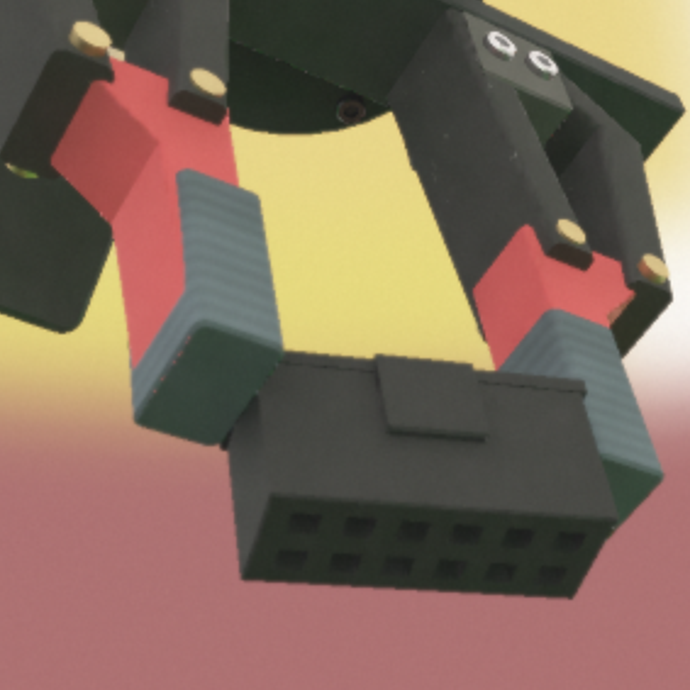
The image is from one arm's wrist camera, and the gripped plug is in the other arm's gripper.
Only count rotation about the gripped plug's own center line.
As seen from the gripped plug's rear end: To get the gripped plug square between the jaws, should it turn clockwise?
no
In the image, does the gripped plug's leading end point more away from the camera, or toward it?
toward
